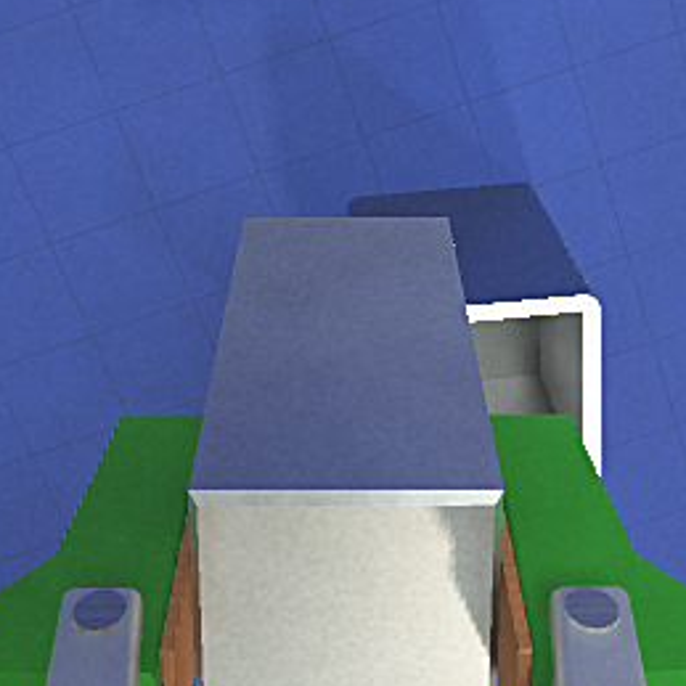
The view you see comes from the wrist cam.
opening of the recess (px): (486, 407)
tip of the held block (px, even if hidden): (346, 305)
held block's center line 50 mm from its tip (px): (346, 544)
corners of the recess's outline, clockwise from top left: (384, 330), (582, 310), (584, 480), (394, 500)
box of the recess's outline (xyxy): [384, 310, 584, 500]
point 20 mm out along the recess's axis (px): (514, 494)
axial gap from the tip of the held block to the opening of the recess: 3 mm
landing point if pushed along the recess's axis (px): (344, 293)
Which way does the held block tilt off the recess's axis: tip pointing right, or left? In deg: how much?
right, 4 degrees
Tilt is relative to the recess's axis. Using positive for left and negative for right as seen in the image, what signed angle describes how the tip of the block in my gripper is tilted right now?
-4°
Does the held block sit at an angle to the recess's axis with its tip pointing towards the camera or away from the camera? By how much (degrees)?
away, 2 degrees
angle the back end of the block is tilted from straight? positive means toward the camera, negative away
+2°
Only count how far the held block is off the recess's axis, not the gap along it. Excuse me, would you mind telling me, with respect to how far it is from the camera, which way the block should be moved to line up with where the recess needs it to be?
Farther from the camera
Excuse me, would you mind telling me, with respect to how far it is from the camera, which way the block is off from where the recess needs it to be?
Too near the camera
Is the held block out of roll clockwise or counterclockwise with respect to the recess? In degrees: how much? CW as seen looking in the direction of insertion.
clockwise, 4 degrees
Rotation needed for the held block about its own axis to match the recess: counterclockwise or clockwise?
counterclockwise
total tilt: 5 degrees
